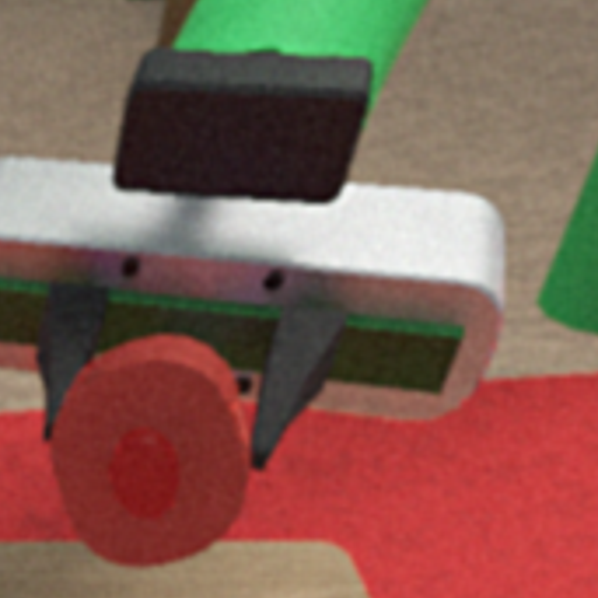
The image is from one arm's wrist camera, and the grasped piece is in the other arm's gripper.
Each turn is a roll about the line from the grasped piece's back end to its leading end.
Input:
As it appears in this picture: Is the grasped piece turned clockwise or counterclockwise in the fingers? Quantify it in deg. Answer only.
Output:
Counterclockwise, 28°
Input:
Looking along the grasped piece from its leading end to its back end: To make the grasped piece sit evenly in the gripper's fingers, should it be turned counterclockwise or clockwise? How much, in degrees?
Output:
Clockwise, 28°
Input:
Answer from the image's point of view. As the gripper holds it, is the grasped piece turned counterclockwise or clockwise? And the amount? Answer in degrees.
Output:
Counterclockwise, 28°
